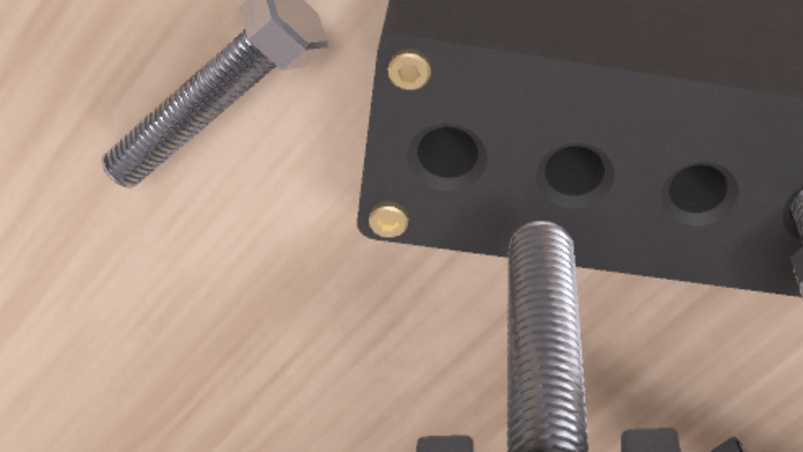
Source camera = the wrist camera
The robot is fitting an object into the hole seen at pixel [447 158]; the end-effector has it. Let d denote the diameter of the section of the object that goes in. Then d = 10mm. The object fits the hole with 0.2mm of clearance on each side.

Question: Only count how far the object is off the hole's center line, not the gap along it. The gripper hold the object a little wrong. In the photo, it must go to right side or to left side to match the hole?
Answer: Left side
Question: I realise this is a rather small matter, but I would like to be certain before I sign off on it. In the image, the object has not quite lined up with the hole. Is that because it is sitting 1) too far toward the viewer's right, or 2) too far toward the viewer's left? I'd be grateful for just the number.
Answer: 1
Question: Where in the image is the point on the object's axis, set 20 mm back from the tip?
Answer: (543, 335)
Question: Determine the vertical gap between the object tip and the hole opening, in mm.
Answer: 25
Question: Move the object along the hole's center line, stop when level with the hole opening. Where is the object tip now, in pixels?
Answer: (537, 157)
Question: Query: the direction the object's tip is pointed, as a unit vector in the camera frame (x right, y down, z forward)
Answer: [-0.02, -0.53, 0.85]
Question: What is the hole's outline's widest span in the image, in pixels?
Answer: 61
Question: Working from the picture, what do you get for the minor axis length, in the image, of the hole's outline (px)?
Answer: 51
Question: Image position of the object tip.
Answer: (540, 245)
